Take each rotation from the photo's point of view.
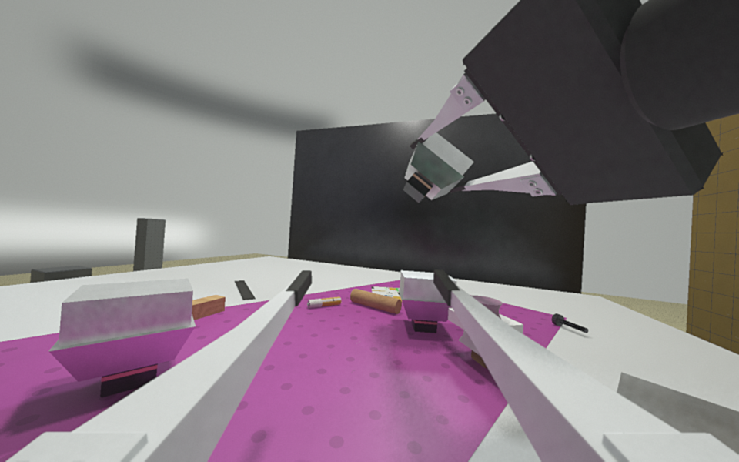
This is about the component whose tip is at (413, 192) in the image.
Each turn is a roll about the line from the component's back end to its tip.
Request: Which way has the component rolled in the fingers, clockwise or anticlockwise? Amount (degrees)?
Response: 18.3 degrees anticlockwise
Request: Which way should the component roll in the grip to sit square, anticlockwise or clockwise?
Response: clockwise
